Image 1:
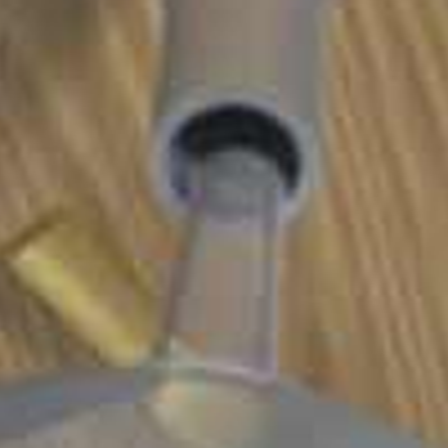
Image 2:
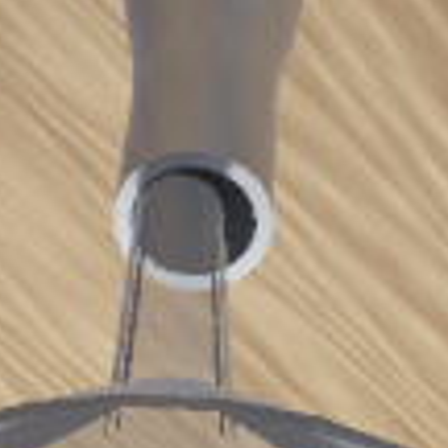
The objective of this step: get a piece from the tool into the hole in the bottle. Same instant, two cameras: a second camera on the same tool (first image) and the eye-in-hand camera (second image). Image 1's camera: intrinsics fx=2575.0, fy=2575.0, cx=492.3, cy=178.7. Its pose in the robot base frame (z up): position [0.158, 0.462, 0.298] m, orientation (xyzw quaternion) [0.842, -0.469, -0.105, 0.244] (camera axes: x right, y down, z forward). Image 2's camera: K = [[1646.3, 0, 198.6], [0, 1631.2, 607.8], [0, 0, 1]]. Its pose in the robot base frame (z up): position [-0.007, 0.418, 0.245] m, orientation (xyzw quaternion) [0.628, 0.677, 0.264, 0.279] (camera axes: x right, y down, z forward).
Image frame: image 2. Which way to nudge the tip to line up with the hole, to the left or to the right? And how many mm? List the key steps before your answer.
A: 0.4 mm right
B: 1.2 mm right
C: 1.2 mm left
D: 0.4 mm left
Tip at (179, 214), hole at (193, 222)
Gap along the axis ≈ 1.1 mm
Pushed straight in, it lands at (179, 207)
Its miss has a component of 14.9 px to the left
Scale that way ≈ 12.0 px/mm
Offset = 14.9 / 12.0 = 1.2 mm
So: B
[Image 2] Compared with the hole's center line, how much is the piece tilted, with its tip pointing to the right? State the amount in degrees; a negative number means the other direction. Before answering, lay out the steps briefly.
Tip at (179, 214)
20 mm back along its center line: (173, 353)
If it were straight, that would be at (164, 358)
The difference has a component of 8.1 px to the right
At about 13.54 px/mm, that's 8.1 / 13.54 = 0.6 mm
Its tail end leans asin(0.6 / 20) = 2° that way, so its tip points to the left
So: -2
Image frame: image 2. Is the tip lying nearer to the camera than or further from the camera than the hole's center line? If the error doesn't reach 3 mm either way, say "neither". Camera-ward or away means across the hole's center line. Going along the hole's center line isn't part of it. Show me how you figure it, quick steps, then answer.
Image 2: tip at (179, 214), hole at (193, 222)
Image 1: tip at (237, 190), hole at (233, 163)
Let g be the gap along the axis, d the offset away from image 2's camera, and s the offset to the right in image 2
s ≈ -1.2 mm
In image 2 it looks -0.6 mm out along the axis: 0.53 g + 0.85 d + 0.01 s = -0.6
In image 1 it looks 2.1 mm out along the axis: 0.51 g - 0.76 d - 0.41 s = 2.1
Solving: g = 1.1 mm, d = -1.4 mm
So: neither
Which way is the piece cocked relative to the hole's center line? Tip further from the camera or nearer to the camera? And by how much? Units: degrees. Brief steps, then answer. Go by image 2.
If it were straight, the piece would be seen about 32° from end-on
It's seen about 30° from end-on
Its tail end leans 32 - 30 = 2° nearer to the camera, so its tip points further from the camera
So: Further, 2°
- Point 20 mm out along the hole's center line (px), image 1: (224, 305)
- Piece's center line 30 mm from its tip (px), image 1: (205, 421)
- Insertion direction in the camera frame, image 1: [-0.05, -0.51, 0.86]
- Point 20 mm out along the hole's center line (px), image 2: (180, 365)
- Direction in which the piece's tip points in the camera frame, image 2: [0.01, -0.69, 0.72]
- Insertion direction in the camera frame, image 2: [0.05, -0.71, 0.71]
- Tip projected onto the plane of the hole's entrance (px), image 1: (238, 183)
